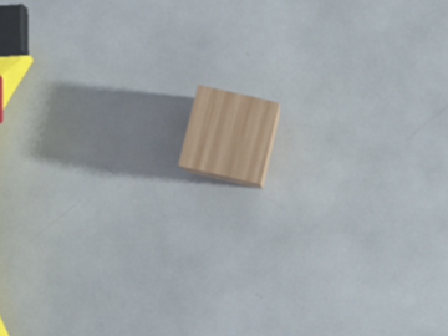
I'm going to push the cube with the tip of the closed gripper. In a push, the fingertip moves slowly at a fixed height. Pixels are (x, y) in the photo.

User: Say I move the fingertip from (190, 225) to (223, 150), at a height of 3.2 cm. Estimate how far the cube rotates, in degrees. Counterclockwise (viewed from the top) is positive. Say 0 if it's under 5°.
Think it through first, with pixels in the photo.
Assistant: In the photo, it goes mostly up.
The center of mass is at (231, 138).
The push's line passes through the center of mass.
Pushing up, through the center of mass, slides it with almost no turn.
Answer: 0
